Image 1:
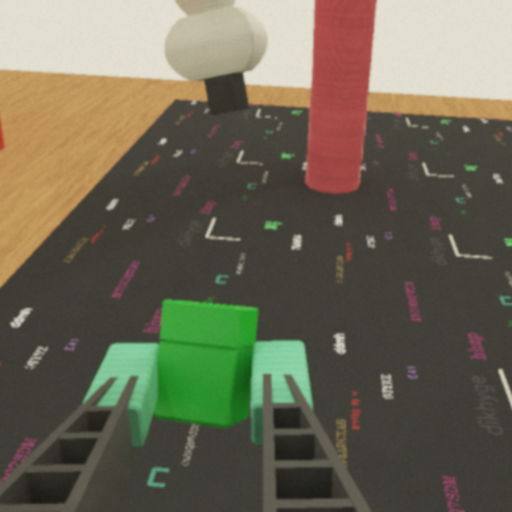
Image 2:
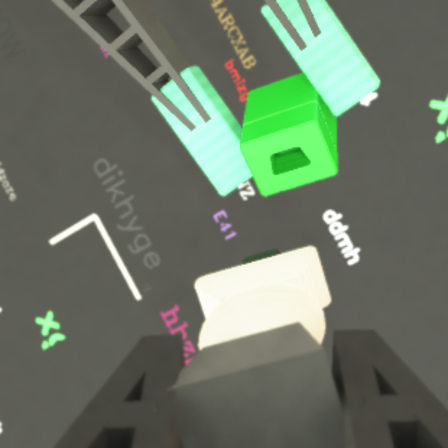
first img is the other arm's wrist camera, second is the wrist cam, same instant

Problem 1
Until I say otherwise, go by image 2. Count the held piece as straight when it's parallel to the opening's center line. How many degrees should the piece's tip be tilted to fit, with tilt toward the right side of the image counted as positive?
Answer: 2°

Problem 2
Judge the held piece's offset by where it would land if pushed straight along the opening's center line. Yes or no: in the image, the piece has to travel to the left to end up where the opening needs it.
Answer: No

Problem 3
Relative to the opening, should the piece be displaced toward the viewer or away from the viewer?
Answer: Away from the viewer

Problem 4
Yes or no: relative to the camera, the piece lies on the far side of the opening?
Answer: No

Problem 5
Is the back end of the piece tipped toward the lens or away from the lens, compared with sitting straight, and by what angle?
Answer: Toward the lens, 21°

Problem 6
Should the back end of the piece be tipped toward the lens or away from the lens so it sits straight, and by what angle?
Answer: Away from the lens, 21°

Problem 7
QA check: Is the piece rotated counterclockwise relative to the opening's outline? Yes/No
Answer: No

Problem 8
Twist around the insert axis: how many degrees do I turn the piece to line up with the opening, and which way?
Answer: 4°, counterclockwise

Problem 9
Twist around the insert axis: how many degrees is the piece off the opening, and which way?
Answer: 4°, clockwise
